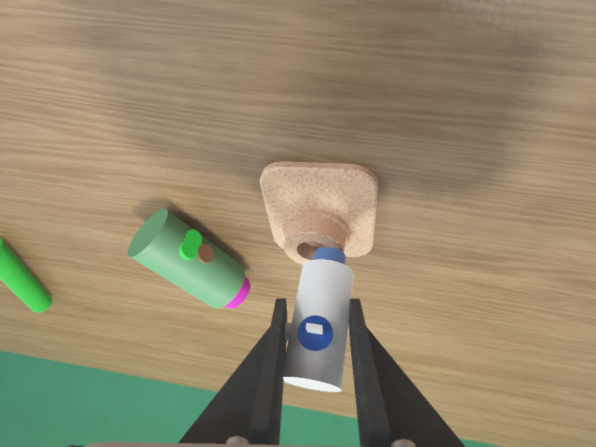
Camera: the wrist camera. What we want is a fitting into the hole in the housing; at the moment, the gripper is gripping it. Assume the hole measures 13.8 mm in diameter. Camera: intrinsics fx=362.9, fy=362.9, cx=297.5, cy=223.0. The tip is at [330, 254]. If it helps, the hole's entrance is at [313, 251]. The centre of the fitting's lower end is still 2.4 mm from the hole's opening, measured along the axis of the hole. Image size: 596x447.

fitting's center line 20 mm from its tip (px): [323, 302]
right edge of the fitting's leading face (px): [345, 257]
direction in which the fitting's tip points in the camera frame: [0.18, -0.84, 0.51]
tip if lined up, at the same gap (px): [312, 256]
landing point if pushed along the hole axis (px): [331, 249]
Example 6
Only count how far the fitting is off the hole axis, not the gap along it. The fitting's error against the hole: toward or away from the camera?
Toward
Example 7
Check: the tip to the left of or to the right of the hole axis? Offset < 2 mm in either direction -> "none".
right
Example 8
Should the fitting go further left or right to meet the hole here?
left
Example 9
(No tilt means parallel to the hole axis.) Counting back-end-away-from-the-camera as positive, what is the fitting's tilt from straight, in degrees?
7 degrees
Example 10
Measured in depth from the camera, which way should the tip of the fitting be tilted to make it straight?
Away from the camera
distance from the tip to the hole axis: 7.8 mm
